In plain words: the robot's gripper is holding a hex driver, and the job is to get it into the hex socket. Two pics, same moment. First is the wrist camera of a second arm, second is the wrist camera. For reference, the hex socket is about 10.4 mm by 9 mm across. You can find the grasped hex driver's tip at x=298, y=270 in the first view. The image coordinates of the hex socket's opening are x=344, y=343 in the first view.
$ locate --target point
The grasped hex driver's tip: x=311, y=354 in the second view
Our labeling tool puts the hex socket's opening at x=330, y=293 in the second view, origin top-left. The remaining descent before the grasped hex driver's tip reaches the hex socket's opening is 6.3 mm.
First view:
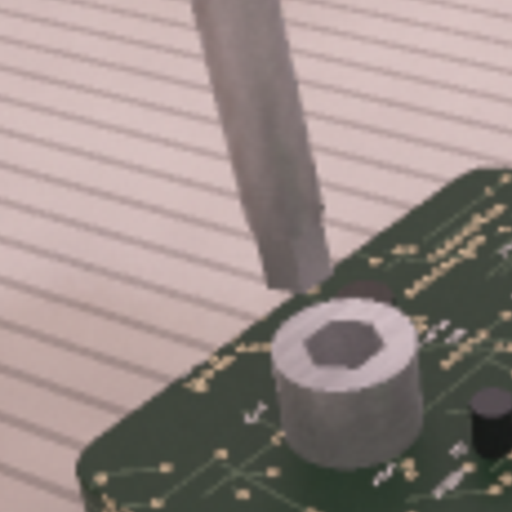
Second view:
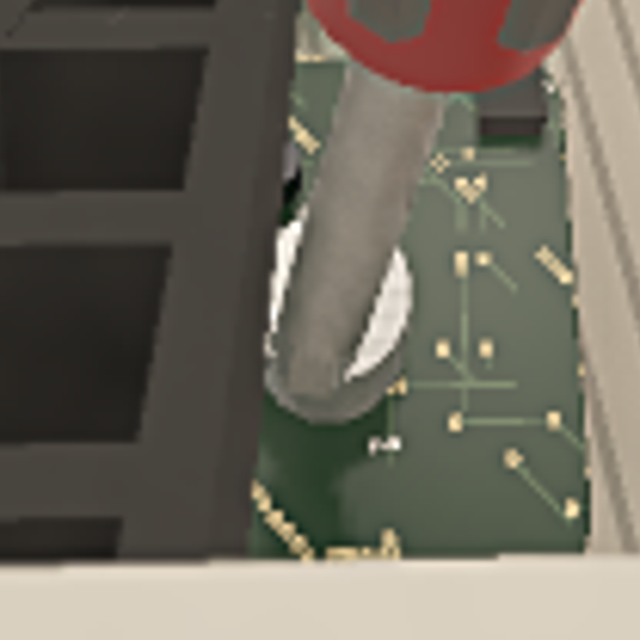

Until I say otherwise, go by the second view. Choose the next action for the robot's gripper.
Tilt the hex driver's rear end 9 degrees left and 3 degrees towards the camera, pivoting on its tip. Twist it 8 degrees counterclockwise, as seen from its rear end. Shift the hex driver 2.3 mm right and 8.3 mm away from the camera. Then guide it straight in.
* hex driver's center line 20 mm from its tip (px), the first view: x=269, y=150
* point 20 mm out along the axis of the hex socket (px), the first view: x=328, y=208
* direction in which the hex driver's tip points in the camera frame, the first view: [0.12, 0.70, 0.71]
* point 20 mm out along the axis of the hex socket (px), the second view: x=329, y=216
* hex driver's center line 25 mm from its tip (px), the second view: x=347, y=241
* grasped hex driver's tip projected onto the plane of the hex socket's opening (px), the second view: x=312, y=377
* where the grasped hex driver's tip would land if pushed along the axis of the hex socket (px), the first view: x=303, y=311
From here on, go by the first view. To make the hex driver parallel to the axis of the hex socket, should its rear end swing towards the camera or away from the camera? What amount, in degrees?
8 degrees away
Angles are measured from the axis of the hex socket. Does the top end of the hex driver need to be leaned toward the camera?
No
